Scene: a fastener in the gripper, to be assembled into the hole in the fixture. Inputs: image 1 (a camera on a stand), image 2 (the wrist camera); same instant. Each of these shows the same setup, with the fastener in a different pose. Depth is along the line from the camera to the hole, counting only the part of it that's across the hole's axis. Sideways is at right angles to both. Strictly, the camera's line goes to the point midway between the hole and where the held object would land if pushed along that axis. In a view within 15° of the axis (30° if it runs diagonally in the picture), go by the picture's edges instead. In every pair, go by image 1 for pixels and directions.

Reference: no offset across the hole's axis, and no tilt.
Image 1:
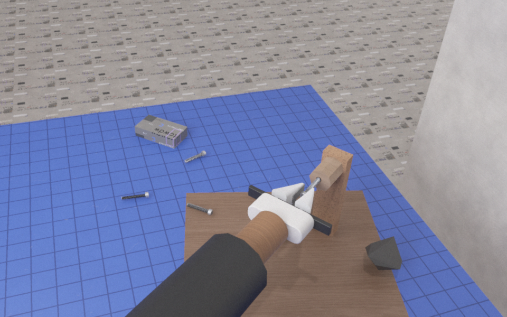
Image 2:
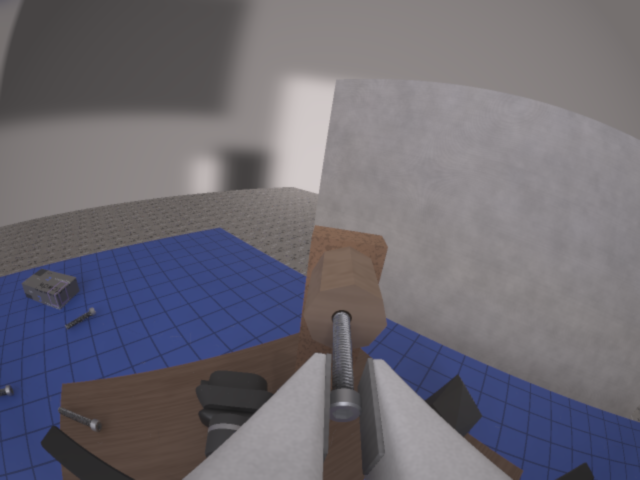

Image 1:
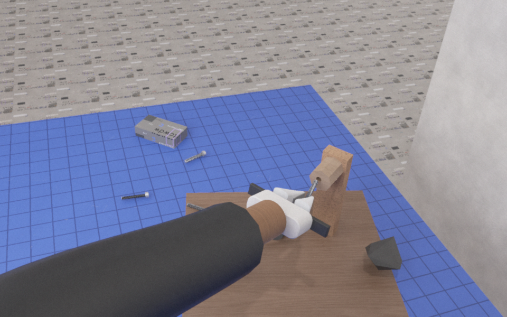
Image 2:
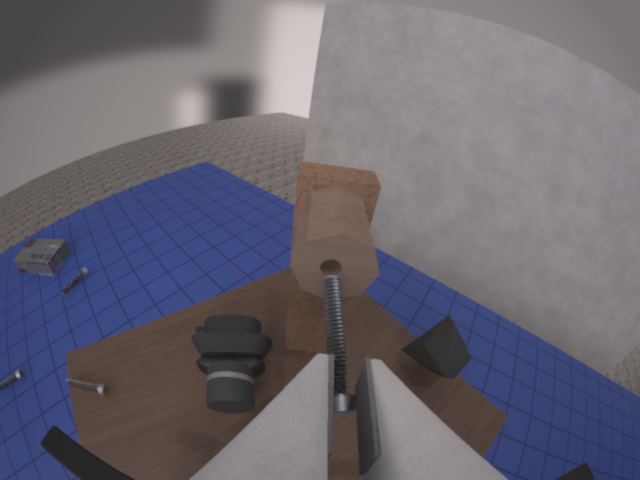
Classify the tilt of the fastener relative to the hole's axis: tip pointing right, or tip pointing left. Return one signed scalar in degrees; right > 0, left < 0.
-13

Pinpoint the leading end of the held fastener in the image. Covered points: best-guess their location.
(316, 181)

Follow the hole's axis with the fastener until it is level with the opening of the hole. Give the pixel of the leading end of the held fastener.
(318, 178)

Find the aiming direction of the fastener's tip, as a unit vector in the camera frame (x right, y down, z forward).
[0.47, -0.75, 0.46]

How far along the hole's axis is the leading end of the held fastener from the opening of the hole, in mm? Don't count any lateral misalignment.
7.0 mm

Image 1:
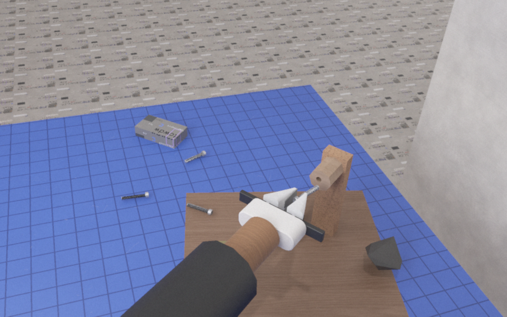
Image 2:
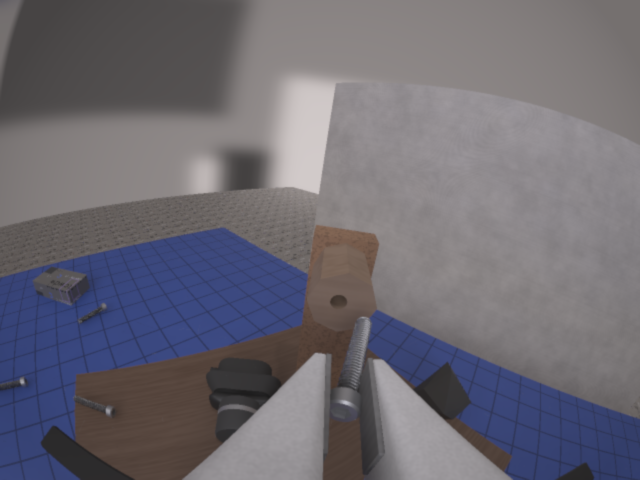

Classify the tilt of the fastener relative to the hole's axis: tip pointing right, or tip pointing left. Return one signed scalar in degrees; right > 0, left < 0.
12

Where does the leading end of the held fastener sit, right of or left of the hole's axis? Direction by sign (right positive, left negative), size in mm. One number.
5.5

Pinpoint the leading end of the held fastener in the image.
(317, 187)

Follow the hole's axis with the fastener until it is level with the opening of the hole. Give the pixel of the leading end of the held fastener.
(325, 179)

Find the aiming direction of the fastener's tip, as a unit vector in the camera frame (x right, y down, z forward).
[0.73, -0.38, 0.57]

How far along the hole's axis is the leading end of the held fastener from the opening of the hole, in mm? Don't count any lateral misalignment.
19.7 mm
